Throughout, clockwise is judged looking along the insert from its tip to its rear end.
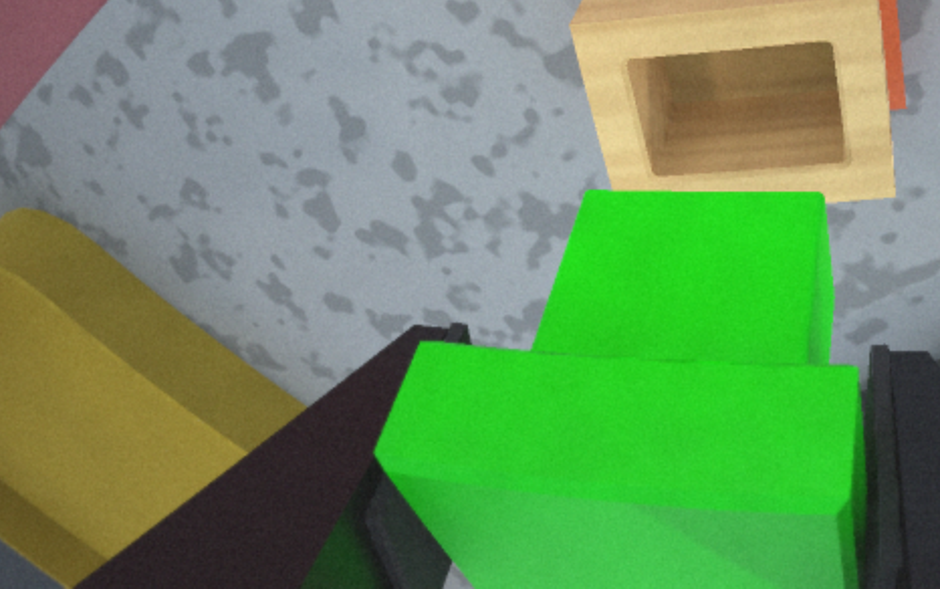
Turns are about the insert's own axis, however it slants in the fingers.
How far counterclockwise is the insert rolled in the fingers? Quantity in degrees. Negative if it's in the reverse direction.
-5
